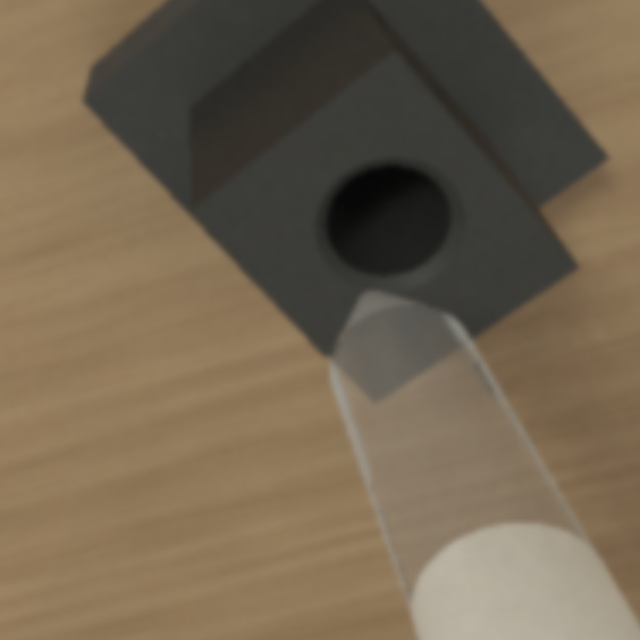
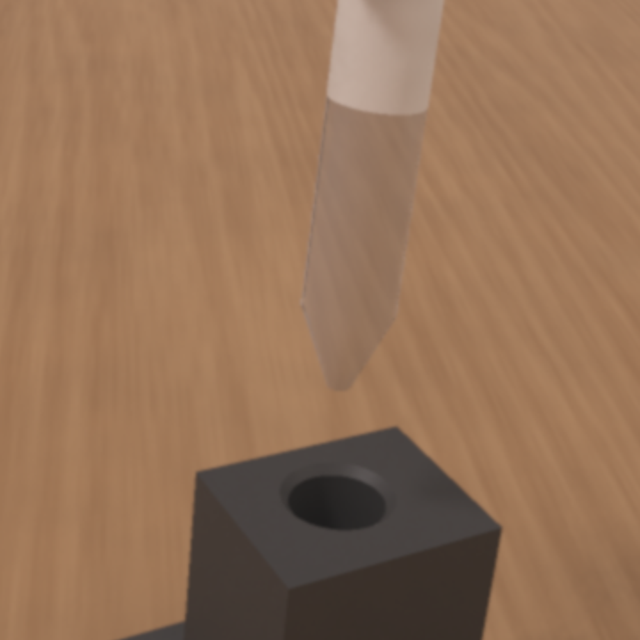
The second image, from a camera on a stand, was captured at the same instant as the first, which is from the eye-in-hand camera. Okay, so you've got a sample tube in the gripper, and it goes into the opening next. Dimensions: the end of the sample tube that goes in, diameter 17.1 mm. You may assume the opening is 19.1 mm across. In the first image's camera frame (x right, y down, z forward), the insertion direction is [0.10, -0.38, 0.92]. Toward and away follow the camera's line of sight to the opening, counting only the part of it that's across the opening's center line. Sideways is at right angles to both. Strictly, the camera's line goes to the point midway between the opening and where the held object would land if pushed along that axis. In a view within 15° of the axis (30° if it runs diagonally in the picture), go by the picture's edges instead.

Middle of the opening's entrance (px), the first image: (389, 226)
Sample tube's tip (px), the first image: (373, 304)
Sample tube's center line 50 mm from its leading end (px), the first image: (495, 570)
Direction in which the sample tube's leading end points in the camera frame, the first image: [0.03, -0.39, 0.92]
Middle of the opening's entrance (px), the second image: (338, 495)
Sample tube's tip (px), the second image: (338, 386)
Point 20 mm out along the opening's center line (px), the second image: (348, 406)
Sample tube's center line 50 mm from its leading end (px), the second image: (374, 121)
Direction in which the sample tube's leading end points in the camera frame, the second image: [-0.15, 0.93, 0.34]
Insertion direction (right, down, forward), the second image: [-0.13, 0.90, 0.41]
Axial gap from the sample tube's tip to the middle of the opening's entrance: 27.9 mm
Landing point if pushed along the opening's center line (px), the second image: (323, 513)
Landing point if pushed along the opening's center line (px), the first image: (345, 217)
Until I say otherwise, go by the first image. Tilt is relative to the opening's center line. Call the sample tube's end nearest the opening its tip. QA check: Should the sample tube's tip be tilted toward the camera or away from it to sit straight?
The tip should be tilted 2° away from the camera.
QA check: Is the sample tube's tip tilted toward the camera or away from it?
The tip is tilted 2° toward the camera.
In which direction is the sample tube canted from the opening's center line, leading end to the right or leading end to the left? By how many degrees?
Left, 4°
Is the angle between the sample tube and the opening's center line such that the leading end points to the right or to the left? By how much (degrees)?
Left, 4°
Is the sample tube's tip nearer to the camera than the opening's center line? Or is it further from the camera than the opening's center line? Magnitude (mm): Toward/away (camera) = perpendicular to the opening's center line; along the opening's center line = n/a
Nearer, 3.8 mm
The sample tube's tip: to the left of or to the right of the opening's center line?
Left
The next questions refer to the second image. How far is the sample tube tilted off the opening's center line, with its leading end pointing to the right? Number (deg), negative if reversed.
-1
